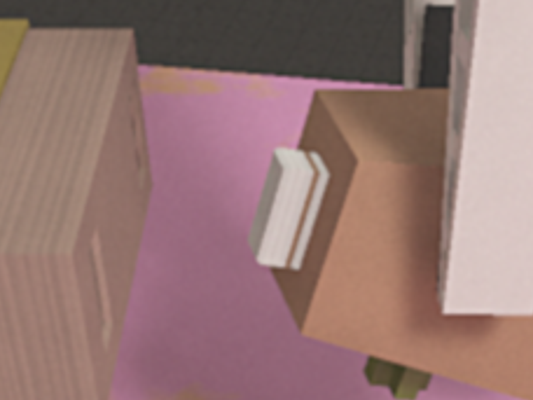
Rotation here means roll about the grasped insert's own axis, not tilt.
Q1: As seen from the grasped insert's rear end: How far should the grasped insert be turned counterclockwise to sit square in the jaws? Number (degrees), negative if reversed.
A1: -6
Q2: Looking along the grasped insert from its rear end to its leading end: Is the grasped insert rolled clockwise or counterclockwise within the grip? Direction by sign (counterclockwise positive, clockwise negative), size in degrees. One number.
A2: 6
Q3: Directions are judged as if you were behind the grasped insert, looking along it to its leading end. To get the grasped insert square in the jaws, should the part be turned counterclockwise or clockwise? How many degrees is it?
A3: clockwise, 6°
